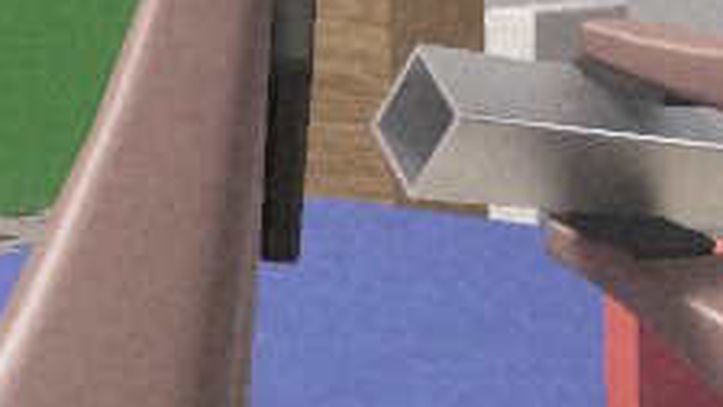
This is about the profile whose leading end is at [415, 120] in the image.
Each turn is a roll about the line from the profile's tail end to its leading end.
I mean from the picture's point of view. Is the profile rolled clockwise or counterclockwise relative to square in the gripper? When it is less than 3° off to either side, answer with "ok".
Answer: clockwise
